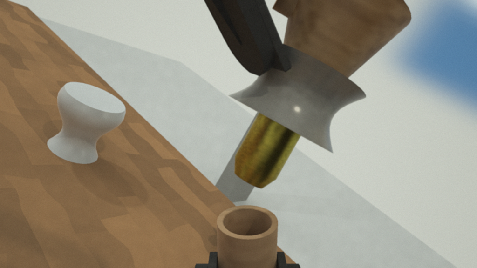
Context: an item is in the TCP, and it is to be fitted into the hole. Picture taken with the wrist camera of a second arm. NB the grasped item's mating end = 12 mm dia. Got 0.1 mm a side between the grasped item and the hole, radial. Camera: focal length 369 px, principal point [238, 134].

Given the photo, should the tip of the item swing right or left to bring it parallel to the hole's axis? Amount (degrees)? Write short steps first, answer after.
Tip at [248, 180]
30 mm back along its center line: [307, 75]
If it were straight, that would be at [249, 60]
The difference has a component of 60.3 px right
At about 4.23 px/mm, that's 60.3 / 4.23 = 14.3 mm
Its tail end leans asin(14.3 / 30) = 28° that way, so its tip points left
Answer: 28 deg right
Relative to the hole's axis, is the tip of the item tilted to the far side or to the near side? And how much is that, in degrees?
16 deg to the near side
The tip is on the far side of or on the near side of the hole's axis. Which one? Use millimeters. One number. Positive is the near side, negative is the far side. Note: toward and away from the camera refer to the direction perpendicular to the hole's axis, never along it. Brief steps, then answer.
Tip at [248, 180], hole at [247, 220]
Gap along the axis ≈ 9.5 mm
Pushed straight in, it lands at [248, 212]
Its miss has a component of 8.2 px to the far side
Scale that way ≈ 2.12 px/mm
Offset = 8.2 / 2.12 = 3.9 mm
Answer: -3.9
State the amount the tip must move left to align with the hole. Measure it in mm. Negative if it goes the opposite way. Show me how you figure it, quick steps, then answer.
Tip at [248, 180], hole at [247, 220]
Gap along the axis ≈ 9.5 mm
Pushed straight in, it lands at [248, 212]
Its miss has a component of 0.7 px right
Scale that way ≈ 3.89 px/mm
Offset = 0.7 / 3.89 = 0.2 mm
Answer: 0.2
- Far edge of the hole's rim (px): [247, 208]
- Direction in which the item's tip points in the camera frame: [-0.48, 0.87, 0.07]
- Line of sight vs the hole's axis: 57 deg
